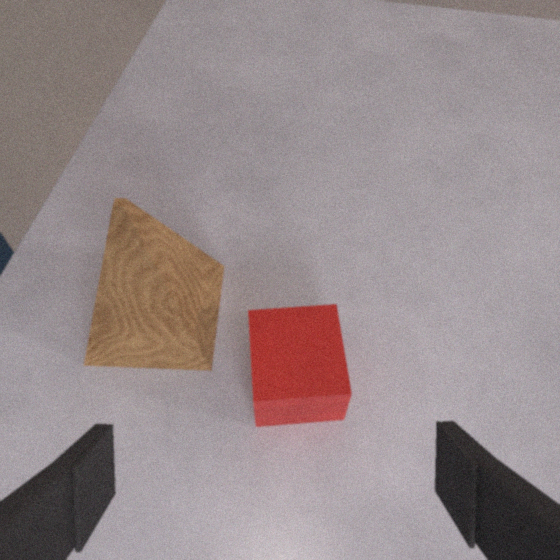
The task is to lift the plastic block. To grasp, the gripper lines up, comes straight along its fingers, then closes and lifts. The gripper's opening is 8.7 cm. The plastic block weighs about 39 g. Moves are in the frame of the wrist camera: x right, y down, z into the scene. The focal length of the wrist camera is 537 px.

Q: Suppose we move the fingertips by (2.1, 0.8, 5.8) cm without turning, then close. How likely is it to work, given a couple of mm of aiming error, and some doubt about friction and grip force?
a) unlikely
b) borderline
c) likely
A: a
